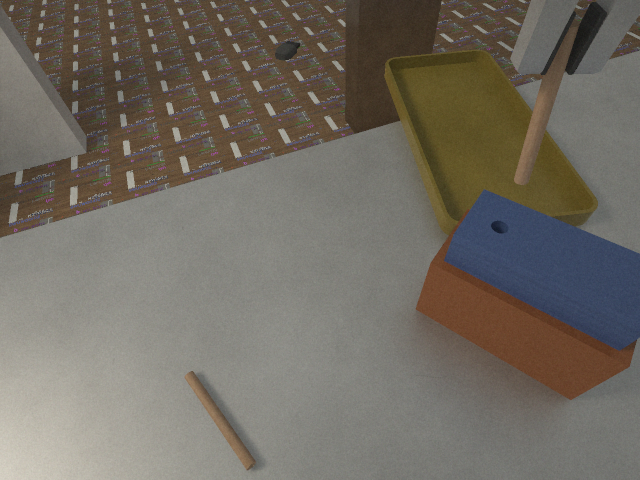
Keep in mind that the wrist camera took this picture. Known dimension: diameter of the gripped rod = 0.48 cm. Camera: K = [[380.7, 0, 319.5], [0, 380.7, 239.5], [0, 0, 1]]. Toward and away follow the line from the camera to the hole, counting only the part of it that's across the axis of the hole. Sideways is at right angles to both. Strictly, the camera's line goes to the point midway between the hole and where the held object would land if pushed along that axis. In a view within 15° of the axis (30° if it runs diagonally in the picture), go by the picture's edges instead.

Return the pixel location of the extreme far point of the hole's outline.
(502,221)

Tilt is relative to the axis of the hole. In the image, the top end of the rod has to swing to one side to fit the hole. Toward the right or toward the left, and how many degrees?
Toward the right, 7°

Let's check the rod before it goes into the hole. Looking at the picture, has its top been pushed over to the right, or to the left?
Left

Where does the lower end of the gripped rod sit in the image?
(521,180)

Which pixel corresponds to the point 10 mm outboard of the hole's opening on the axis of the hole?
(508,210)

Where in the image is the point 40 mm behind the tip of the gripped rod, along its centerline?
(554,71)

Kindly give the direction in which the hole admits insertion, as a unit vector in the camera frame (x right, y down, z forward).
[0.05, 0.60, 0.80]

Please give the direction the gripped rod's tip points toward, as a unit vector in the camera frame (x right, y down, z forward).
[0.18, 0.63, 0.76]

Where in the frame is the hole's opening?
(499,227)

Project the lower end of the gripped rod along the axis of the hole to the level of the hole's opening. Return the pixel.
(498,225)

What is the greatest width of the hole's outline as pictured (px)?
18 px

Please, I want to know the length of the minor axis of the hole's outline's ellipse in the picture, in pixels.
12 px

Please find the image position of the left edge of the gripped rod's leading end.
(514,178)

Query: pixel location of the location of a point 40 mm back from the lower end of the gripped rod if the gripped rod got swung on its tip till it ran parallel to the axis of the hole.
(576,72)
